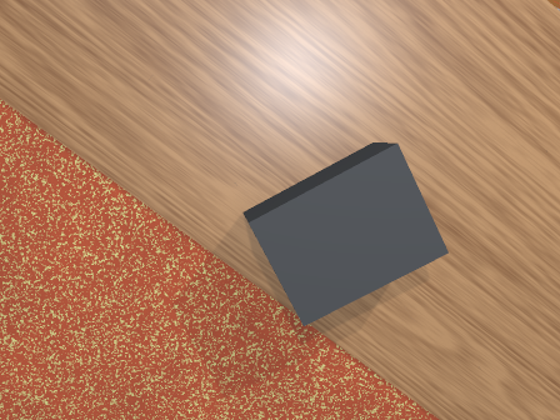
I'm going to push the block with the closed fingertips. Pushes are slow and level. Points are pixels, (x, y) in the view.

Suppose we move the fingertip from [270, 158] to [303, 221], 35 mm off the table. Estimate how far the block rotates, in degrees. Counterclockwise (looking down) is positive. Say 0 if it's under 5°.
12
